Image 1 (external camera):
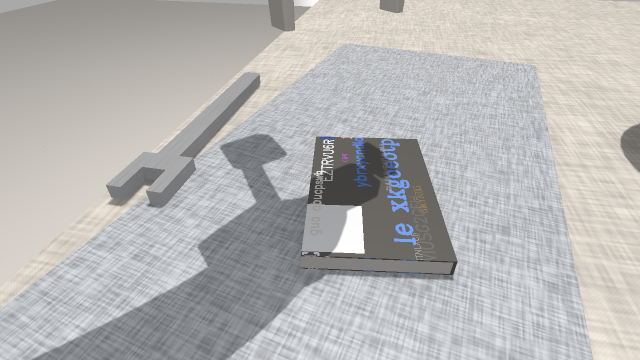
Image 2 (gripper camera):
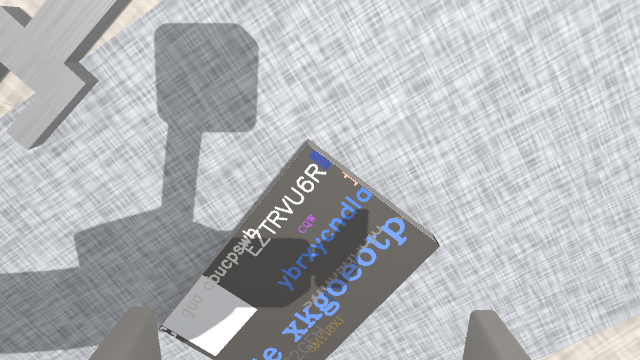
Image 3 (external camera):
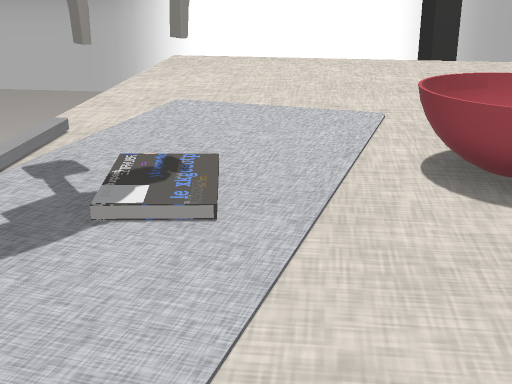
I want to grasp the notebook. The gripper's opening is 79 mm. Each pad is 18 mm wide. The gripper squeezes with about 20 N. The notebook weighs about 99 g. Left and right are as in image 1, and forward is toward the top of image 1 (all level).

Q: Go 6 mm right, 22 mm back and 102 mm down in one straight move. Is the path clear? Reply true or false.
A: false
